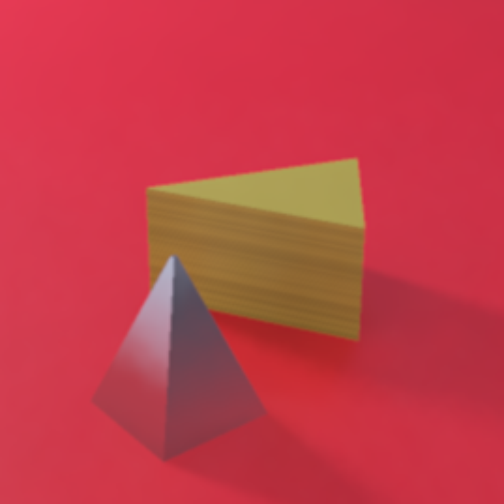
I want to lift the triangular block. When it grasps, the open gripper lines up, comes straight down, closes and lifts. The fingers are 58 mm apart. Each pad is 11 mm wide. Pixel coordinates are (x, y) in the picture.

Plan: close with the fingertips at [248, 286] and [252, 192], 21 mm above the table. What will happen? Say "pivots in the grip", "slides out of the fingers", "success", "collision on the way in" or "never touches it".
success
